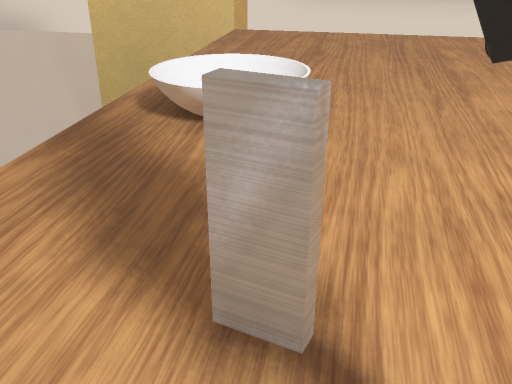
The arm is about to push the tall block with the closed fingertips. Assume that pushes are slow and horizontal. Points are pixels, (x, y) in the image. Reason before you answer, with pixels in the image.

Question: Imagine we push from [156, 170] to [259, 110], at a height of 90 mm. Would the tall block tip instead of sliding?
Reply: Center of mass: [263, 218]
The push is 90 mm up, and the edge of the base is 7 mm past the center of mass.
Tipping takes table friction over about 0.1, and most tables have more.
Answer: Yes
